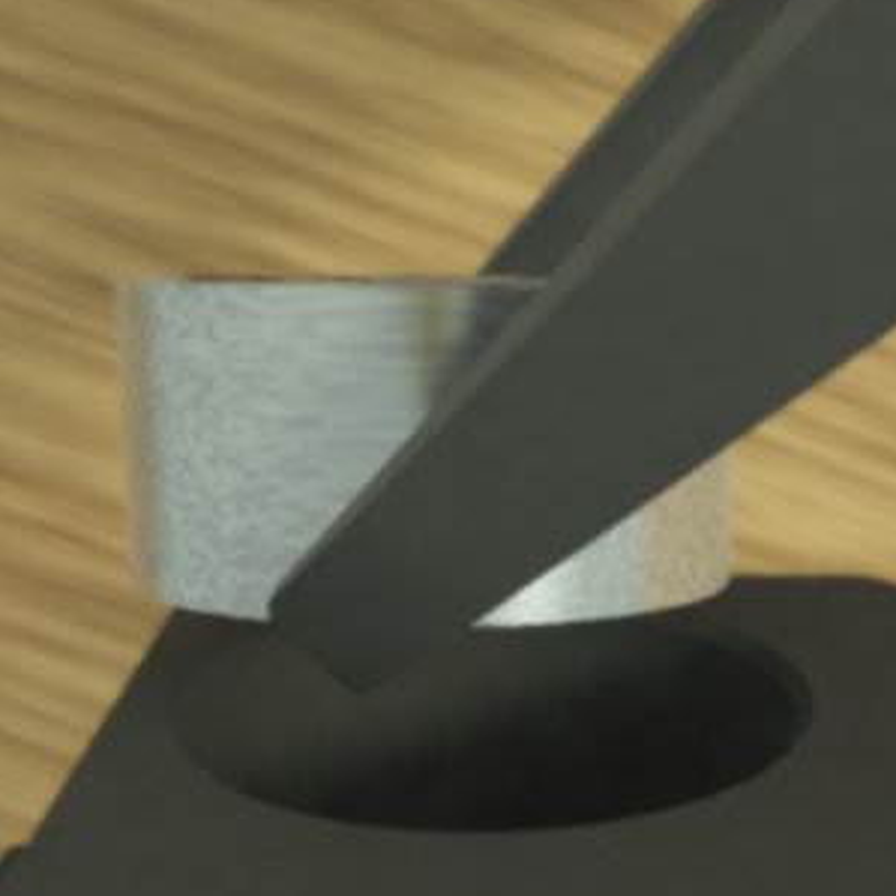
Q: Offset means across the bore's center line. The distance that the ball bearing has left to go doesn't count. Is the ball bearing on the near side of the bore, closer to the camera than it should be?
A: No

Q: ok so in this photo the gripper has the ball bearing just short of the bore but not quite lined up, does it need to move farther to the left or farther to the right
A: farther to the right

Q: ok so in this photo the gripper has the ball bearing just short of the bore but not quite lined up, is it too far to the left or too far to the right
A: too far to the left

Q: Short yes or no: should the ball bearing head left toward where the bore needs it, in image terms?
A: No

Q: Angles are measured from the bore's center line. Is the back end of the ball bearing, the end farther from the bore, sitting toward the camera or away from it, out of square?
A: Away from it
